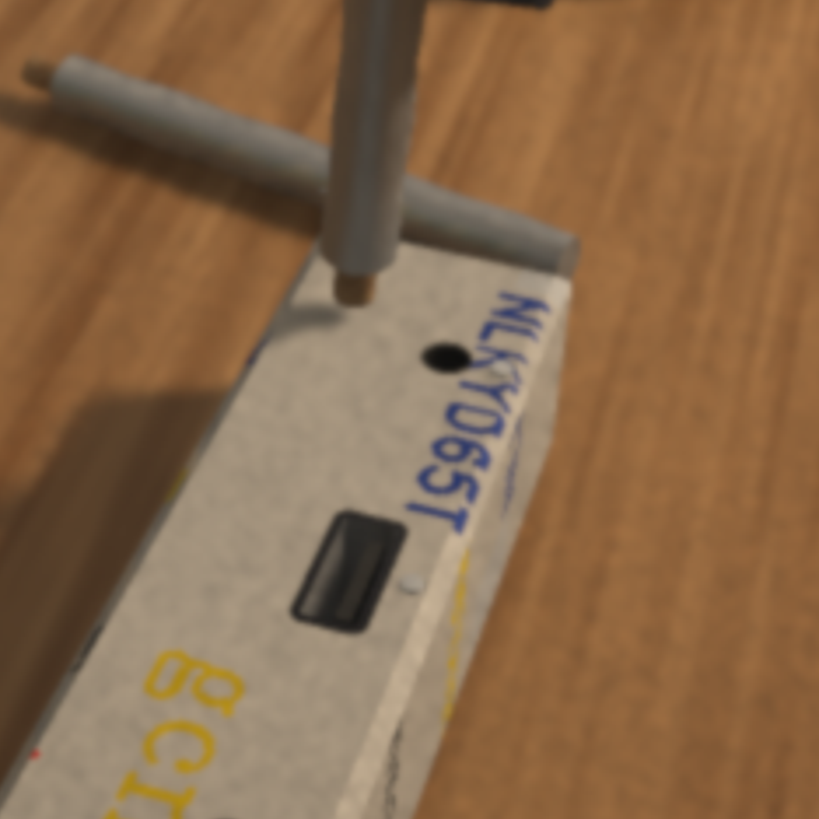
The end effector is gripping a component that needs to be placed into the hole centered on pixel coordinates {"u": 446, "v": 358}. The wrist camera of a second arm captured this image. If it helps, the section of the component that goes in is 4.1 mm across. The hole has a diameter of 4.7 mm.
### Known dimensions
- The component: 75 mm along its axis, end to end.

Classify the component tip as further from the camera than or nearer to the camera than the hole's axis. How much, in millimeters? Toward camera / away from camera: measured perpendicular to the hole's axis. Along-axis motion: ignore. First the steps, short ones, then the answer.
Tip at (353,294), hole at (446,358)
Gap along the axis ≈ 2.3 mm
Pushed straight in, it lands at (352,314)
Its miss has a component of 37.1 px further from the camera
Scale that way ≈ 6.45 px/mm
Offset = 37.1 / 6.45 = 5.8 mm
So: 5.8 mm further

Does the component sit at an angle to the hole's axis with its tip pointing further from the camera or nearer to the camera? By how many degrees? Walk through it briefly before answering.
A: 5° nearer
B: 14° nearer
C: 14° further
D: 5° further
If it were straight, the component would be seen about 53° from end-on
It's seen about 48° from end-on
Its tail end leans 53 - 48 = 5° nearer to the camera, so its tip points further from the camera
So: D

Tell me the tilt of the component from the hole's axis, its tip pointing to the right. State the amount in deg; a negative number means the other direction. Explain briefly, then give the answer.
Tip at (353,294)
30 mm back along its center line: (381,39)
If it were straight, that would be at (369,20)
The difference has a component of 14.1 px to the right
At about 11.46 px/mm, that's 14.1 / 11.46 = 1.2 mm
Its tail end leans asin(1.2 / 30) = 2° that way, so its tip points to the left
So: -2

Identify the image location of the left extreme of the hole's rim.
(421,356)

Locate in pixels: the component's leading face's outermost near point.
(351,309)

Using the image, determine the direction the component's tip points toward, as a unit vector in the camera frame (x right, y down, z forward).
[-0.11, 0.77, 0.63]

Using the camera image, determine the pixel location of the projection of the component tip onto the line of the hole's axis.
(448,338)

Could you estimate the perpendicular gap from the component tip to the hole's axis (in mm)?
10.9
